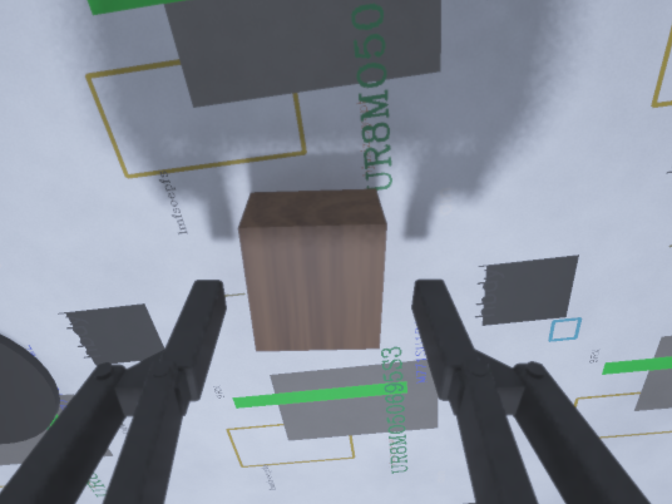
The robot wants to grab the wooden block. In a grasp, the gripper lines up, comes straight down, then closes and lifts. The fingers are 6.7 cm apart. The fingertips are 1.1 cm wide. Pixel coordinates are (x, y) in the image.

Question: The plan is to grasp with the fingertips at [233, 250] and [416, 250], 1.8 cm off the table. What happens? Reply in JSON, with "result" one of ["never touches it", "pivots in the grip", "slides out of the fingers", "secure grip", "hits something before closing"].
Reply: {"result": "secure grip"}
